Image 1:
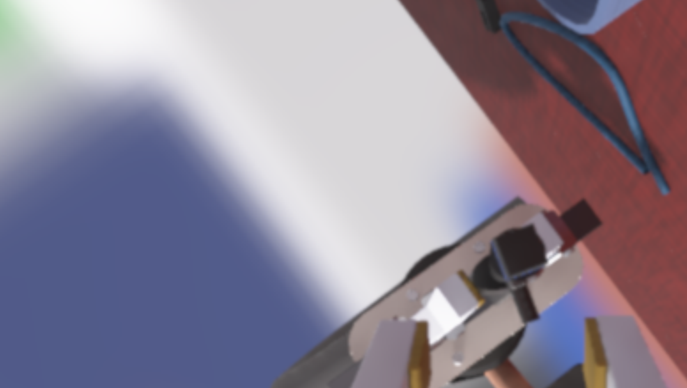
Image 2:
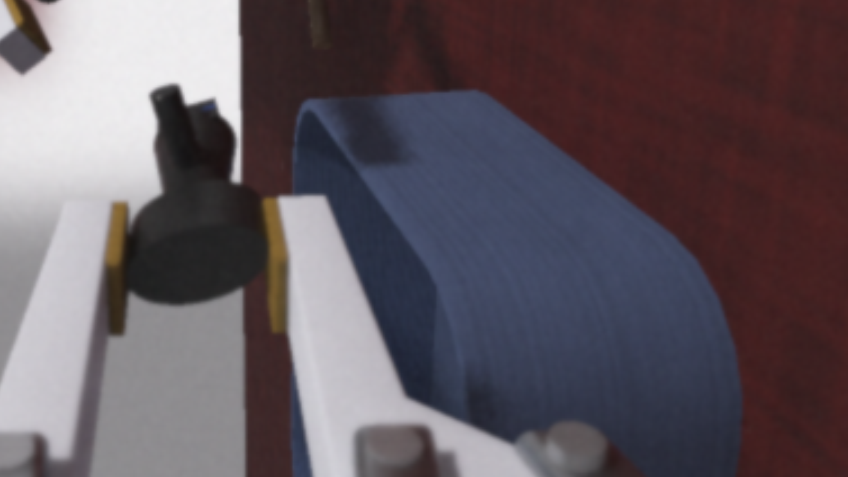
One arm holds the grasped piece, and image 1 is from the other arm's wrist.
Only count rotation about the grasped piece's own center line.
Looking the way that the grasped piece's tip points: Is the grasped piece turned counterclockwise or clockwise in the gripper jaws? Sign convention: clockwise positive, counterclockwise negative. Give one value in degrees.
-15

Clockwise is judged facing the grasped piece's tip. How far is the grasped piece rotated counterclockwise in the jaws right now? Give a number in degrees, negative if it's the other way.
-15
